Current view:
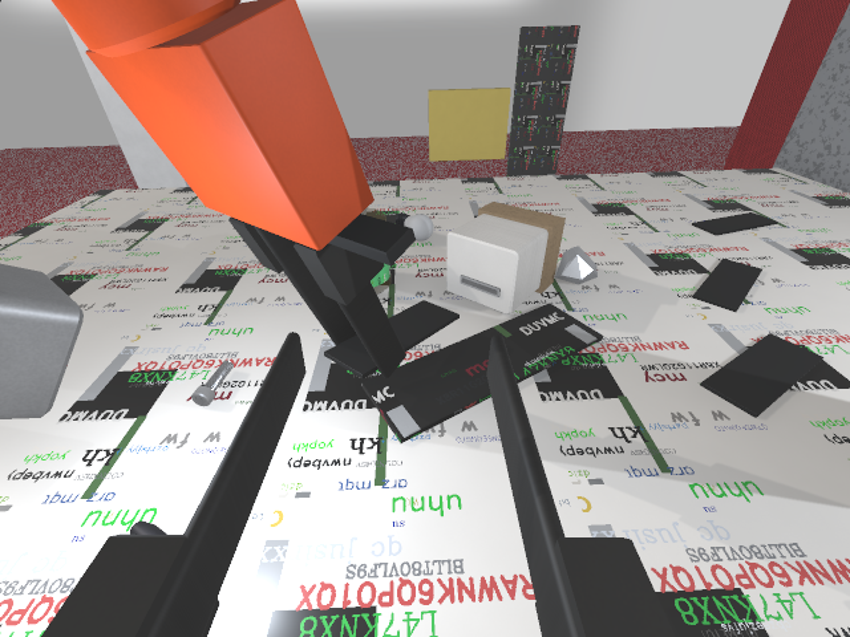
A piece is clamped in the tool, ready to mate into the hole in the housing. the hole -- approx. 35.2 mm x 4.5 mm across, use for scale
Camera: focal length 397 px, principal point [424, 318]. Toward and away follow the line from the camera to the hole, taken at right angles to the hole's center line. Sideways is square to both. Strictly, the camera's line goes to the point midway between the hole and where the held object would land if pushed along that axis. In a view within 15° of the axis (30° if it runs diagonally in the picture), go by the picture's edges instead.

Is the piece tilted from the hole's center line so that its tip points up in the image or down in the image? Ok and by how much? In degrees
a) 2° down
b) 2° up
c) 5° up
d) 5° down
d
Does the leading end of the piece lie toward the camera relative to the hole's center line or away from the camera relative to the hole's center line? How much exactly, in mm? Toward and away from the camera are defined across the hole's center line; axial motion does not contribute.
toward, 4 mm
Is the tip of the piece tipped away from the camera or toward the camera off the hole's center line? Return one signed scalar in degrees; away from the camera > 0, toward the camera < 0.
+5
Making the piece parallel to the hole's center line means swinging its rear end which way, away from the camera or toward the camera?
away
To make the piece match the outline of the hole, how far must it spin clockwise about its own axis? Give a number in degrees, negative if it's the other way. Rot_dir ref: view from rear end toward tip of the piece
+1
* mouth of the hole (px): [479, 286]
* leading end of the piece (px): [441, 308]
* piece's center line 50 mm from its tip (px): [396, 334]
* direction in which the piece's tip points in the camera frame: [0.63, -0.36, 0.69]
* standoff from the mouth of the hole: 53 mm
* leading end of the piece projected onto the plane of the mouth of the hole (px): [479, 280]
